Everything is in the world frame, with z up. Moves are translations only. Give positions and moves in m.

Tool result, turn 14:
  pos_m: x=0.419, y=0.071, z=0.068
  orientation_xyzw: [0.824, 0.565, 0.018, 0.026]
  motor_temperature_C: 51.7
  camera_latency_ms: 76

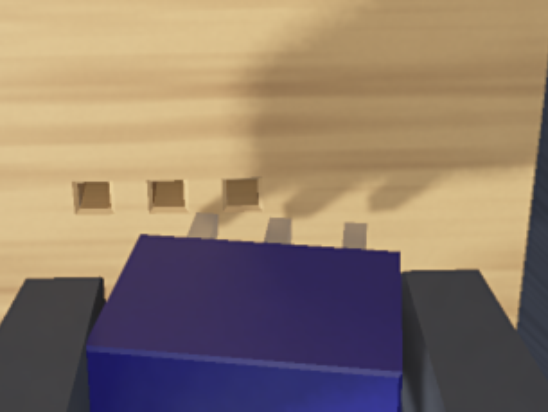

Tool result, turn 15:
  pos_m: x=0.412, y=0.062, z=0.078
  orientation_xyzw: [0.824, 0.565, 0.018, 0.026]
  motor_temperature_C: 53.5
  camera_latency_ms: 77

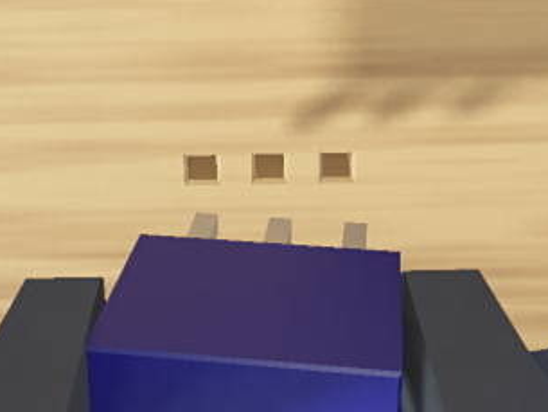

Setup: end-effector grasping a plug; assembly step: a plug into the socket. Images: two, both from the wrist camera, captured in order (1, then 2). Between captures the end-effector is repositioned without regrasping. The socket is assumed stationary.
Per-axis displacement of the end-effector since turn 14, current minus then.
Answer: x=-0.007, y=-0.009, z=0.010
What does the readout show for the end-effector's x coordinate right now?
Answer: 0.412
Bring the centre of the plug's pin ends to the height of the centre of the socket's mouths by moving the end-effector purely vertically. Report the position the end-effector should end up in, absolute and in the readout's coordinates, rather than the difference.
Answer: x=0.412, y=0.062, z=0.066
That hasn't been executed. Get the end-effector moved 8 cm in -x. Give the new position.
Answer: x=0.332, y=0.062, z=0.078
